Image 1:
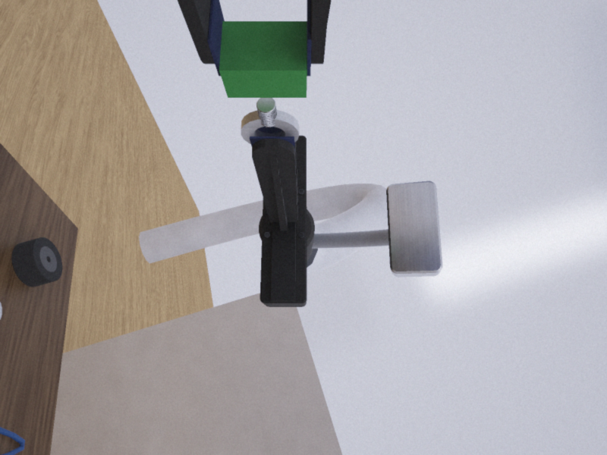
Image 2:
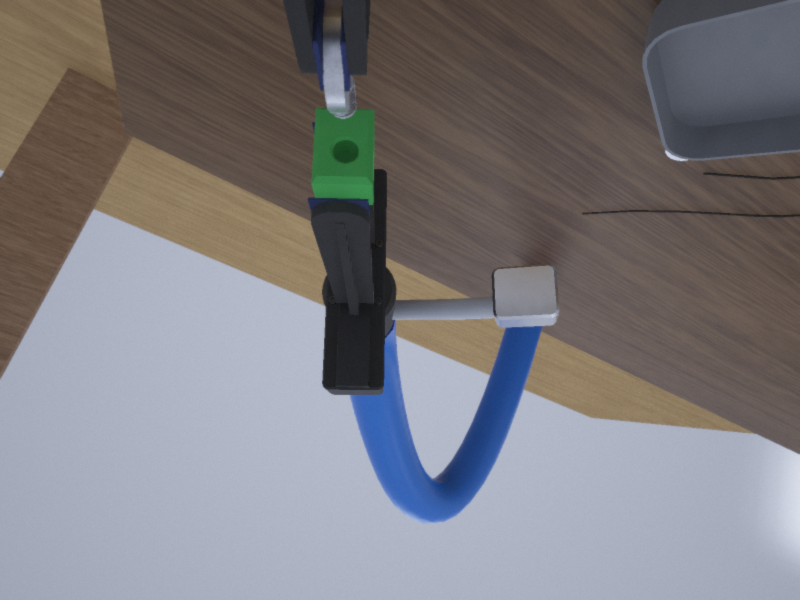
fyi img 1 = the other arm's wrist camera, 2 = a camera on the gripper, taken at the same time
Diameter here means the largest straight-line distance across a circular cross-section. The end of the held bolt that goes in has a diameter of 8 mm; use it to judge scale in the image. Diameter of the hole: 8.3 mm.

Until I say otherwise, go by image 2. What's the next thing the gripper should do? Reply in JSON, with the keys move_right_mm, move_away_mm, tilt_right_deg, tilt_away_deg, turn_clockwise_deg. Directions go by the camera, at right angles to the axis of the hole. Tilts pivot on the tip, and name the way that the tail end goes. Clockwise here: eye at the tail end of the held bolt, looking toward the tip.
{"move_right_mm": -0.8, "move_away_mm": -4.8, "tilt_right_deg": 0, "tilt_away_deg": 0, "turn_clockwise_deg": 0}
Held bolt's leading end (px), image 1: (265, 104)
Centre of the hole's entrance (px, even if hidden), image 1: (275, 79)
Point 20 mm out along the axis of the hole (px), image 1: (279, 111)
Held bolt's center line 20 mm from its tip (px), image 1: (270, 130)
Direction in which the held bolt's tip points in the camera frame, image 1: [0.00, -0.28, -0.96]
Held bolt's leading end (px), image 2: (343, 107)
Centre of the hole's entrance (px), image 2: (345, 149)
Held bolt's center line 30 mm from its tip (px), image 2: (333, 26)
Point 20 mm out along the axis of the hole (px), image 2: (340, 110)
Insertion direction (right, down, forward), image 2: [-0.04, 0.26, 0.96]
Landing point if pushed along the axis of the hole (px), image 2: (346, 136)
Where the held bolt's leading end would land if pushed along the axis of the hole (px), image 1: (262, 80)
